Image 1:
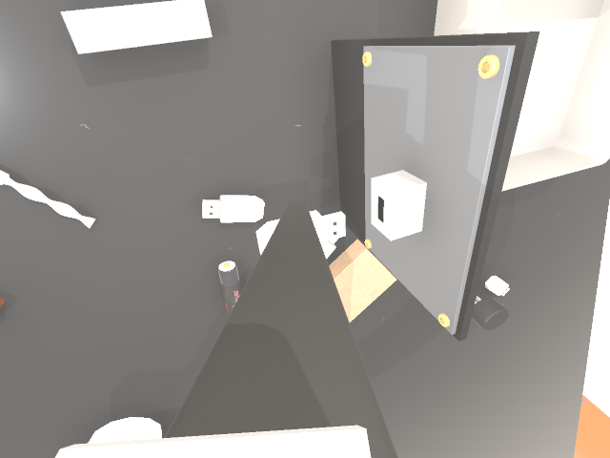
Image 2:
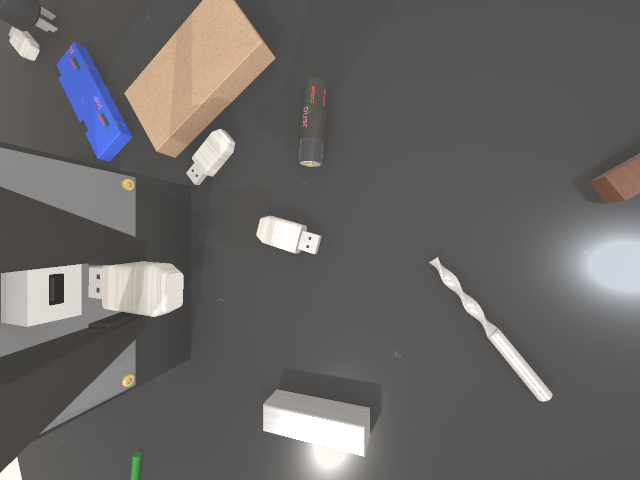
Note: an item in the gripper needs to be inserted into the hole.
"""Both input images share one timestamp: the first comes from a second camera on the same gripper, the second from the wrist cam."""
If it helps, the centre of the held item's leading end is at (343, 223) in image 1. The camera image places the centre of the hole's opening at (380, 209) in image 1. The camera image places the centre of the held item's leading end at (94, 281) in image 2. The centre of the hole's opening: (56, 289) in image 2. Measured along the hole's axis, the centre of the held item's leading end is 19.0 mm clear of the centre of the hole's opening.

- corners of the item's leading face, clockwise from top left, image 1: (341, 210), (345, 214), (345, 236), (341, 231)
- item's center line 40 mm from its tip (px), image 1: (264, 244)
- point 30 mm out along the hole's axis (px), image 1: (324, 225)
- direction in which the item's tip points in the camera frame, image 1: [0.94, -0.24, 0.24]
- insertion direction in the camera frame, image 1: [0.94, -0.27, 0.23]
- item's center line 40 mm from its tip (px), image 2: (170, 290)
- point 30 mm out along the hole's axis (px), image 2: (106, 293)
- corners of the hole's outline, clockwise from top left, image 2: (48, 274), (64, 273), (64, 303), (48, 305)
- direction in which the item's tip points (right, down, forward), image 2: [-0.94, -0.03, 0.33]
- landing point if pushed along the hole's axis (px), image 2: (64, 279)
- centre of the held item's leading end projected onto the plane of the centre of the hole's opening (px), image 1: (377, 213)
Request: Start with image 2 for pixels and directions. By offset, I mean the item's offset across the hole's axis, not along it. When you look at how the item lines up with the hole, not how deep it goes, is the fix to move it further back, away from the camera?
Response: No
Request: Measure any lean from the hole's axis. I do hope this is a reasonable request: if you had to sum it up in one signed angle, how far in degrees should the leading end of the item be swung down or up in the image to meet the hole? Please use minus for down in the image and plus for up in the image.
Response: -2°
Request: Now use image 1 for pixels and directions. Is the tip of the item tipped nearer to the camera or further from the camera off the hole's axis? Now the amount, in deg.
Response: further, 1 degree
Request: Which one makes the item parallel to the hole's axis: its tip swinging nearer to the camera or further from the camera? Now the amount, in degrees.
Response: nearer, 1 degree
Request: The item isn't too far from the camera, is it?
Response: Yes, it is.
